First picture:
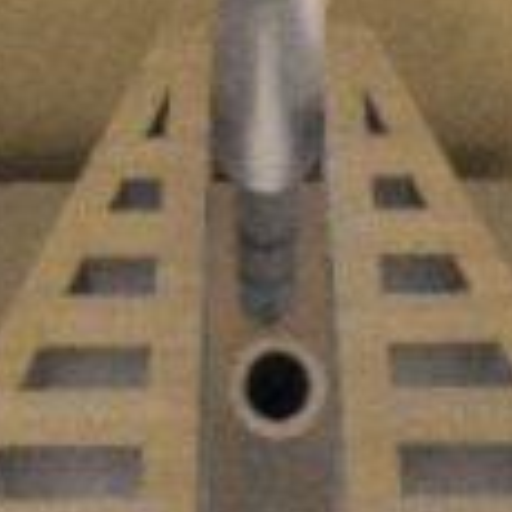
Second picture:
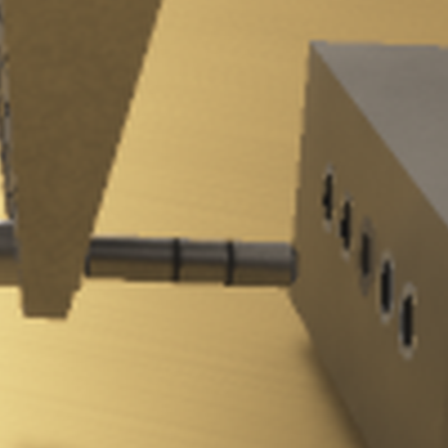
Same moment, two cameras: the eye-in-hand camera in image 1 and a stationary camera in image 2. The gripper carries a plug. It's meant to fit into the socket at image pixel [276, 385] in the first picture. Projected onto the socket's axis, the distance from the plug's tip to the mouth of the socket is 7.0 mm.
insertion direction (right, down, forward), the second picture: [1.00, 0.04, 0.00]

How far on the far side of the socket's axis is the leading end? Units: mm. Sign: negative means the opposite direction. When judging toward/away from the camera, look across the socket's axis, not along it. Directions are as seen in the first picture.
5.8

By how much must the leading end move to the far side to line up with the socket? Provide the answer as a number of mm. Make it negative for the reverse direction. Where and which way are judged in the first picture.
-5.8
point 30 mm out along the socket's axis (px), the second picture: (132,217)
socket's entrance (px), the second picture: (346,225)
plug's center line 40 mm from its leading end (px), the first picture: (266,76)
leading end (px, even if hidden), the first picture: (266,298)
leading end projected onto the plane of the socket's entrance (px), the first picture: (267,328)
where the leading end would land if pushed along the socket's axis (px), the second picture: (344,267)
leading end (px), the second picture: (295,265)
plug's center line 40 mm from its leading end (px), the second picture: (9,253)

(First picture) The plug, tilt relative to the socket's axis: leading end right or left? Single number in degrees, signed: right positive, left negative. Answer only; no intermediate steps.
0
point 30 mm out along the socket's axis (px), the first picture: (277,242)
